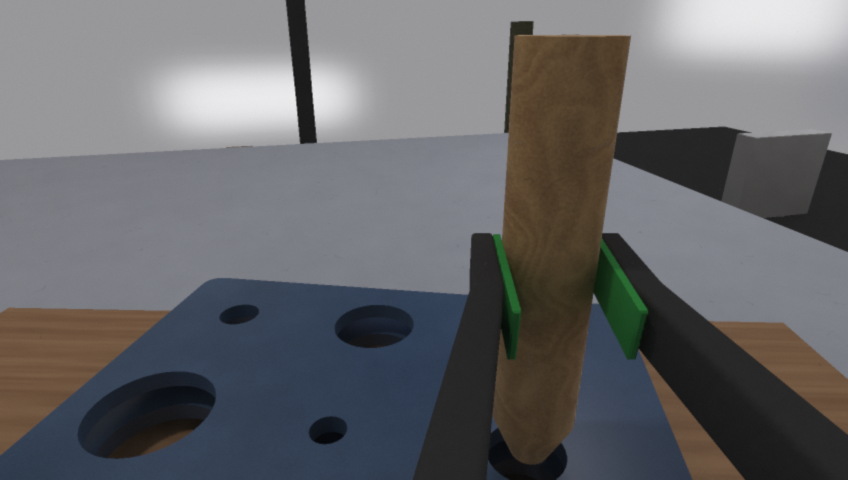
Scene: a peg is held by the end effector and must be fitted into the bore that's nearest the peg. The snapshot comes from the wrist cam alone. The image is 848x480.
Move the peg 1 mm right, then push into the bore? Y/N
No. That move goes the wrong way. Shift the peg 1 mm left. Then push it straight in.
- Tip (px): (528, 449)
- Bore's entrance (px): (525, 451)
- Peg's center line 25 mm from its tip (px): (535, 385)
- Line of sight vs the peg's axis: 45 degrees
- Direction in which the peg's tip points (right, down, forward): [0.00, 0.92, 0.39]
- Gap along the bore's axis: 1 mm
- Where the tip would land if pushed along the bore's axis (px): (528, 453)
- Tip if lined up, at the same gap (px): (526, 448)
